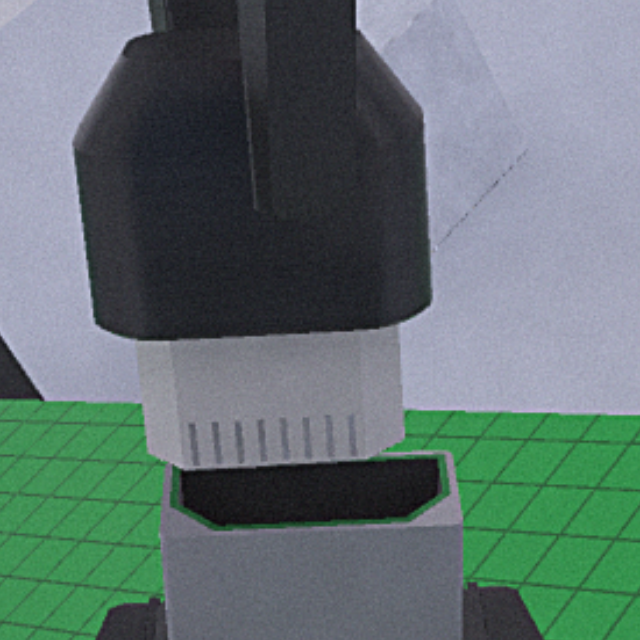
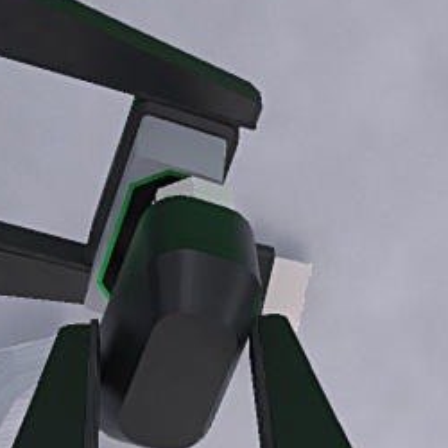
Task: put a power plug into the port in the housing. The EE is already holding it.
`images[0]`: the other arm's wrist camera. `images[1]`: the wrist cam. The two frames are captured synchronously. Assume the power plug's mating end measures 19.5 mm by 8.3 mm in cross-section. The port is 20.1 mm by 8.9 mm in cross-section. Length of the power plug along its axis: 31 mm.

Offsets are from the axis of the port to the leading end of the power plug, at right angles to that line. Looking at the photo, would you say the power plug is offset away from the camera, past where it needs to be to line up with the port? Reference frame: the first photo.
Yes
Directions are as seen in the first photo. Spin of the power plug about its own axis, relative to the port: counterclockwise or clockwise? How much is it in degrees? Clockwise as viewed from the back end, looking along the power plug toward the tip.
2° clockwise
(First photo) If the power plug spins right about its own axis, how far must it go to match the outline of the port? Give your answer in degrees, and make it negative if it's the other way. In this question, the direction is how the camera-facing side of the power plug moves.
2
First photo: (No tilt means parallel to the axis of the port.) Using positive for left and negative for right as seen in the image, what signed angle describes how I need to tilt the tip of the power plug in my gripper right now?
2°
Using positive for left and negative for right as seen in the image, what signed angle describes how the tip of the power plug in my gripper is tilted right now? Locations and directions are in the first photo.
-2°
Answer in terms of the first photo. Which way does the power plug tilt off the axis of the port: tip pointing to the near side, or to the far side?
near side
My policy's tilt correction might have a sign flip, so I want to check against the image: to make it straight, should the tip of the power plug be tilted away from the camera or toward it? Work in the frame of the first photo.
The tip should be tilted away from the camera.
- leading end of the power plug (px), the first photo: (277, 443)
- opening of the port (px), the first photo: (311, 492)
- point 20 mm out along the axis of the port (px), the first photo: (301, 255)
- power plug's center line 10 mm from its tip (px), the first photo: (267, 323)
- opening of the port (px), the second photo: (152, 245)
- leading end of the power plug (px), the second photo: (171, 246)
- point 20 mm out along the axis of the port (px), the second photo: (137, 327)
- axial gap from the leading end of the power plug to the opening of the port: 3.3 mm
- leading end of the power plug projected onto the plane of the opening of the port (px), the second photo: (173, 234)
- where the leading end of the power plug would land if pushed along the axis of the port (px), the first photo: (279, 480)
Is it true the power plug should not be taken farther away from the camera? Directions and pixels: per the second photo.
No
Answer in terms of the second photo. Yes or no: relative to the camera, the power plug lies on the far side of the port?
No
